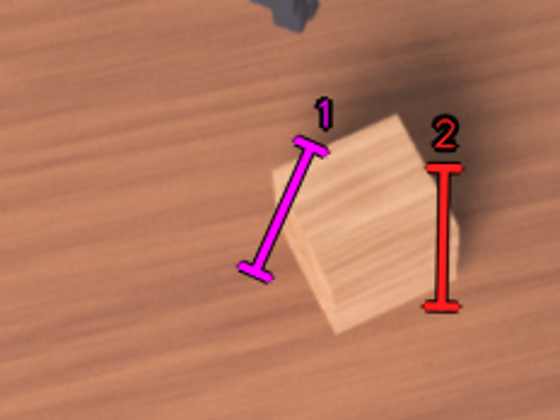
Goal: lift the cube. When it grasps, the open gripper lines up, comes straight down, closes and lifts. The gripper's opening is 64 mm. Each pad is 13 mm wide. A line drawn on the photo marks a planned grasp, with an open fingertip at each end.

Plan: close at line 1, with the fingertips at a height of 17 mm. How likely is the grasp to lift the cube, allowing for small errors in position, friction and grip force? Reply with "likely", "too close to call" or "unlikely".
unlikely
